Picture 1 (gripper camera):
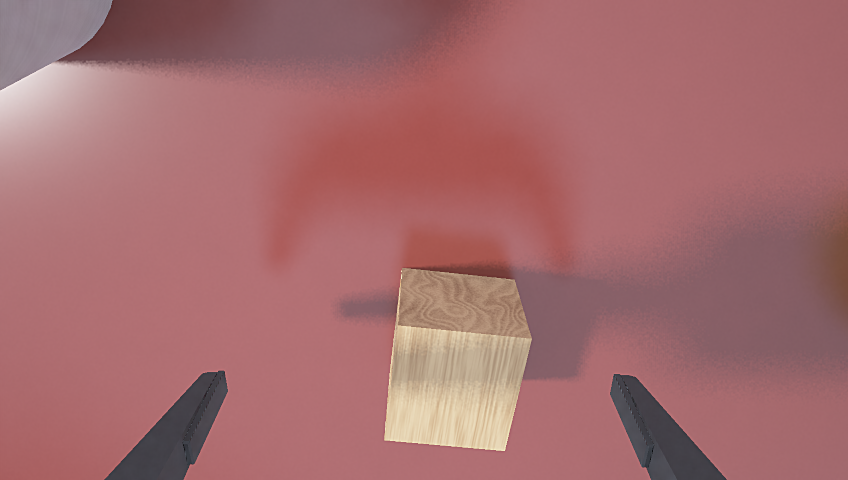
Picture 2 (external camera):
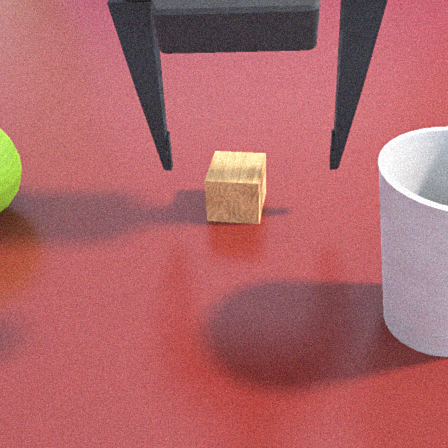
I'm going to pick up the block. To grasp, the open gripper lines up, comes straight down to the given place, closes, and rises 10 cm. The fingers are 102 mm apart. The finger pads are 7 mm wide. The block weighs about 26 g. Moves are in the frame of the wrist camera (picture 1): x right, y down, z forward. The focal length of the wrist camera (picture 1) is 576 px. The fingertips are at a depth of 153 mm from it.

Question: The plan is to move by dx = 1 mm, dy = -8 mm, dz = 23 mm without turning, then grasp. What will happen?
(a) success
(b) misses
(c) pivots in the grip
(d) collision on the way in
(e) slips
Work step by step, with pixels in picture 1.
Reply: Open fingertips: (257, 334) and (591, 337)
Their height above the table: 9 mm
Way in: clear.
The fingers overlap it by 22 mm from their tips.
Width at the pads: 34 mm
Once gripped, the pads press on it head-on.
Weight: about 26 g
Center of mass: (451, 356), 3 mm horizontally from the middle of where it's gripped
The pads can hold that.
Answer: a

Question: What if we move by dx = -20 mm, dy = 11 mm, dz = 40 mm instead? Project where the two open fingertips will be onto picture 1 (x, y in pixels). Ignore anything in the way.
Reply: (207, 384) and (512, 386)
